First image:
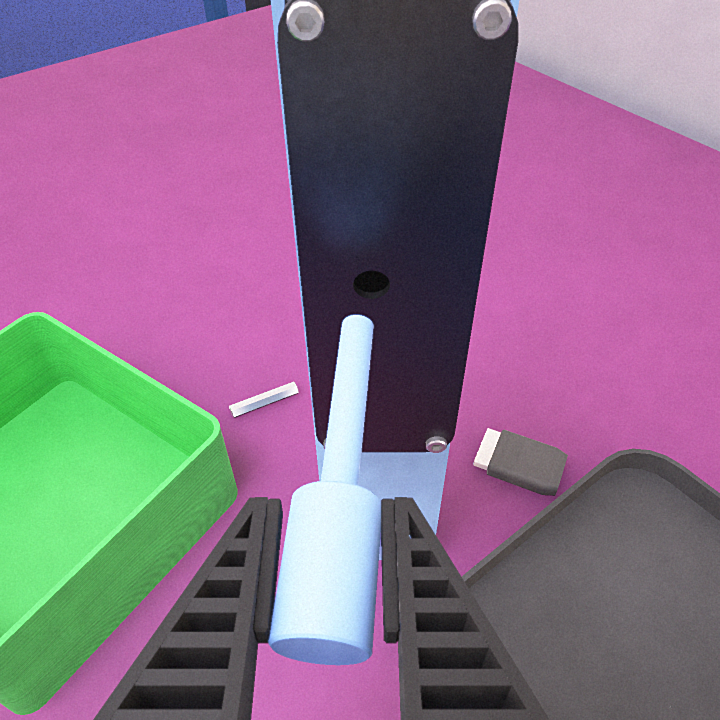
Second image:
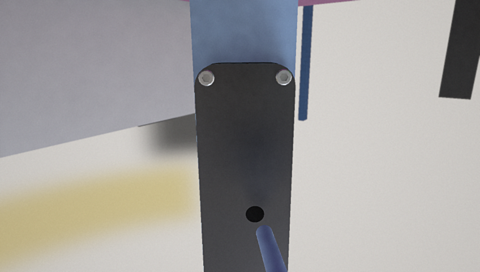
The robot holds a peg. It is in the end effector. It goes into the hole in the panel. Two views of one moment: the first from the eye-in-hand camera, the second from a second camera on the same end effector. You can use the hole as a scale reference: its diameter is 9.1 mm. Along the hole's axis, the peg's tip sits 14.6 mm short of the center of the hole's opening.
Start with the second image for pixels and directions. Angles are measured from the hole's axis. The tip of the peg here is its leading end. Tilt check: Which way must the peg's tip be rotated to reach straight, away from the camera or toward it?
The tip must be rotated 4° toward the camera.

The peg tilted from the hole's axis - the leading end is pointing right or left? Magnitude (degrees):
5° left

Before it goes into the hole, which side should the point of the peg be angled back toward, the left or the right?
It should be angled back toward the right.

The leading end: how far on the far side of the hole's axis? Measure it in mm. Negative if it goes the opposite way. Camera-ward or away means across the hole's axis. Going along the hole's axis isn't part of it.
0.7

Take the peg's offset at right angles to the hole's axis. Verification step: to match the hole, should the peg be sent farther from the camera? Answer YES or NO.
NO

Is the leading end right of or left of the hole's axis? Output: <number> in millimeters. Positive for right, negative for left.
3.2

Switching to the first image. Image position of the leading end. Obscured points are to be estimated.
[357, 325]

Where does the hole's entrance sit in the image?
[371, 284]

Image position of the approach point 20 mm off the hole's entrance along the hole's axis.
[372, 343]

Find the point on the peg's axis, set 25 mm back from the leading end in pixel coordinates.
[347, 416]

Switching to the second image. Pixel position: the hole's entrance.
[254, 214]

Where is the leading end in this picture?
[264, 232]

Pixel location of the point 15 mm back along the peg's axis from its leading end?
[270, 252]

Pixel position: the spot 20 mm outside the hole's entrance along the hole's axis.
[257, 239]

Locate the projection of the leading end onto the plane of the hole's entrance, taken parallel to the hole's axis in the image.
[261, 214]

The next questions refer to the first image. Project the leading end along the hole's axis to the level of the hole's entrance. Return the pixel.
[358, 283]
